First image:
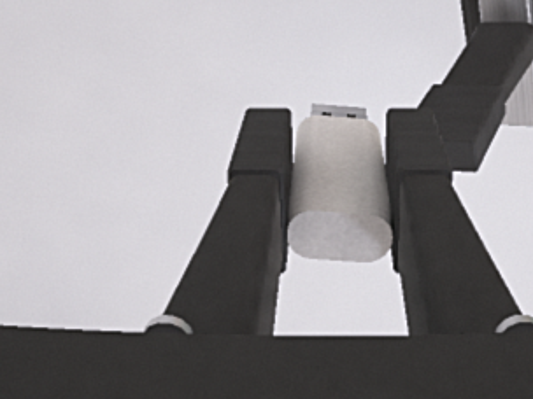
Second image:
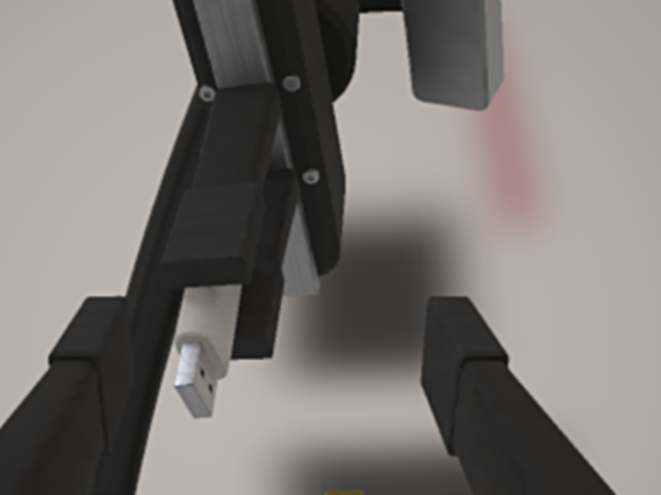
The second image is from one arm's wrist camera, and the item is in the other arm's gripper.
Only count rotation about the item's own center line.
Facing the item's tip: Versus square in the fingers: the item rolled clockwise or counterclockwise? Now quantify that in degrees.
4.8 degrees counterclockwise
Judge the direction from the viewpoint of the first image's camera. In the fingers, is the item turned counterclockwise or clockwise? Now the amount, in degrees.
4.8 degrees clockwise
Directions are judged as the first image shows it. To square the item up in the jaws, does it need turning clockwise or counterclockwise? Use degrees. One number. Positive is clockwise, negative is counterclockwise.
-4.8
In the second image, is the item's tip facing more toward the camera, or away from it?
toward
